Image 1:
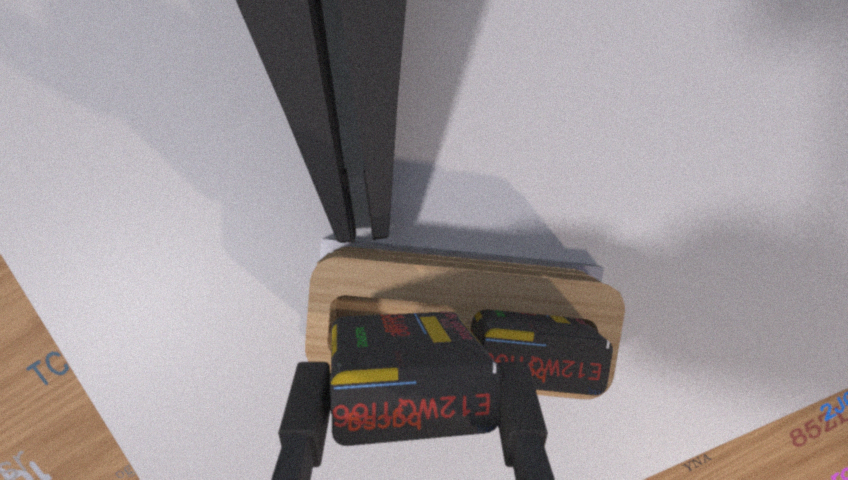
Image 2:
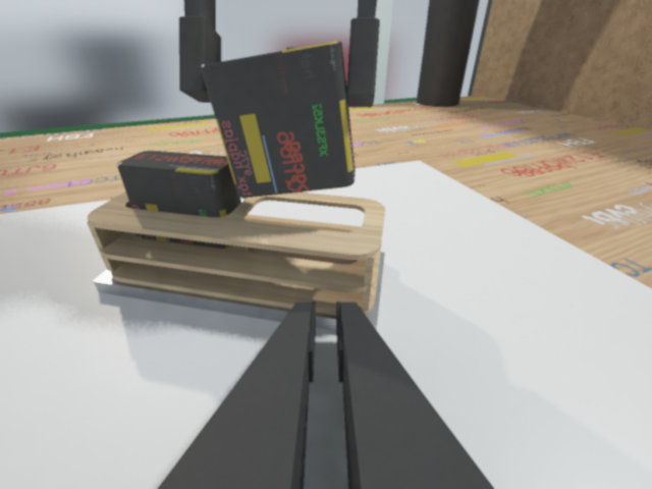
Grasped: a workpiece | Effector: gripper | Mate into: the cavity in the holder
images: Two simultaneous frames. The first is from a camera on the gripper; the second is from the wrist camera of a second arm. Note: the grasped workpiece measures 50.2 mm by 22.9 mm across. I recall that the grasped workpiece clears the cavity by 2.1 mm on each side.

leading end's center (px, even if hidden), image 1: (396, 341)
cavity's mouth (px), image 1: (392, 331)
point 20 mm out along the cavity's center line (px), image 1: (390, 347)
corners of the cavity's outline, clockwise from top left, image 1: (330, 293), (459, 306), (452, 367), (325, 355)
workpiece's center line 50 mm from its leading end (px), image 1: (418, 404)
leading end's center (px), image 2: (298, 183)
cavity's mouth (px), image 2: (304, 212)
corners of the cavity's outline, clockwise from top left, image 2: (259, 195), (366, 205), (359, 234), (237, 220)
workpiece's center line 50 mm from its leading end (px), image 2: (272, 53)
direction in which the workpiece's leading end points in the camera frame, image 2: [0.15, 0.86, 0.49]
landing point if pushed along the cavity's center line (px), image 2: (299, 213)
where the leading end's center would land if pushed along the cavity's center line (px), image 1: (397, 329)
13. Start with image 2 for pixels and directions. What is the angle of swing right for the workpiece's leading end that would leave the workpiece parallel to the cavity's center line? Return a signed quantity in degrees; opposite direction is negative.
-9
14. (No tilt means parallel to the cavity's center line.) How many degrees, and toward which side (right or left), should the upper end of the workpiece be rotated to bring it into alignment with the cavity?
9° to the right
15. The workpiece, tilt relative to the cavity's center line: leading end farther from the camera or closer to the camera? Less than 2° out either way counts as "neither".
closer
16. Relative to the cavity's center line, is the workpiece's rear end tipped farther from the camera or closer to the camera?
farther
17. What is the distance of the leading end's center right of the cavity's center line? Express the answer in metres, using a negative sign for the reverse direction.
-0.0024
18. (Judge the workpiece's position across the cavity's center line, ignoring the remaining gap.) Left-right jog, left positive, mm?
-2.4 mm
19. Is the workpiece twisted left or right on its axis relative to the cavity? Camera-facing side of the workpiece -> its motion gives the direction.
right
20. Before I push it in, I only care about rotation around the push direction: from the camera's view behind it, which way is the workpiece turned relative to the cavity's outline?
Counterclockwise
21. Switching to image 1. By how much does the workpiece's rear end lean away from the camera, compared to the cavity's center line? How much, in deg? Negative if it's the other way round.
1
